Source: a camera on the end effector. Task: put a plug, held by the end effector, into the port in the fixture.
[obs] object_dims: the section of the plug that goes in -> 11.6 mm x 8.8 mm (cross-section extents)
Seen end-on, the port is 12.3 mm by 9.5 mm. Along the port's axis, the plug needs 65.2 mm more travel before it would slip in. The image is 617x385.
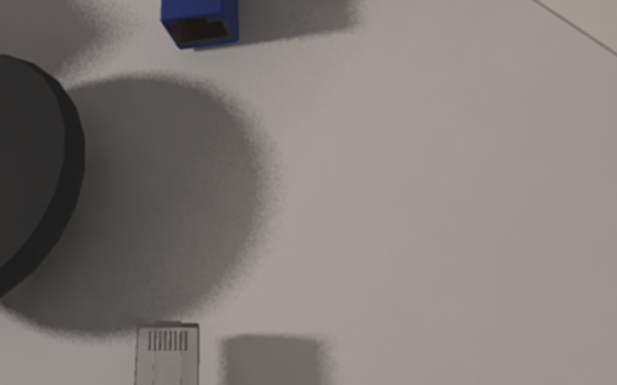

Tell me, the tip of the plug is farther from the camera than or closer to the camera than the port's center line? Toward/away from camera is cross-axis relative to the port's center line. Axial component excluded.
farther
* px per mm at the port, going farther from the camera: 2.1
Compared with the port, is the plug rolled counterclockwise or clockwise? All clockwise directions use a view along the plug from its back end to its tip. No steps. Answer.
clockwise
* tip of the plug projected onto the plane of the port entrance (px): [178, 33]
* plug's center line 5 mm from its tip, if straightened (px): [167, 354]
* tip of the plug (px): [168, 325]
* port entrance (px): [200, 31]
